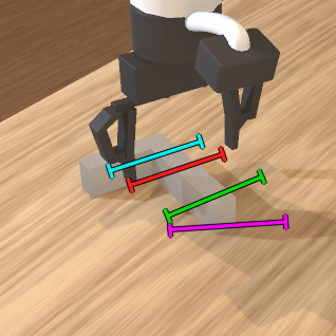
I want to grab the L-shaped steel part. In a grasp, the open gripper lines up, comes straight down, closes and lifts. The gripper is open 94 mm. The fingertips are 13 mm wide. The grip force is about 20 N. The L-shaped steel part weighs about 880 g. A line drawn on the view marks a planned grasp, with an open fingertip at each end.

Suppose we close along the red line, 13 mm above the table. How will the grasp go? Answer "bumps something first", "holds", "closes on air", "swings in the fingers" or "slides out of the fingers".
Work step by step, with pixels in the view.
Open fingertips: [130, 185] and [222, 154]
Way in: clear.
The fingers overlap it by 16 mm from their tips.
Width at the pads: 20 mm
Once gripped, the pads press on it head-on.
Weight: about 880 g
Center of mass: [162, 176], 14 mm horizontally from the middle of where it's gripped
The pads can hold that.
Answer: holds
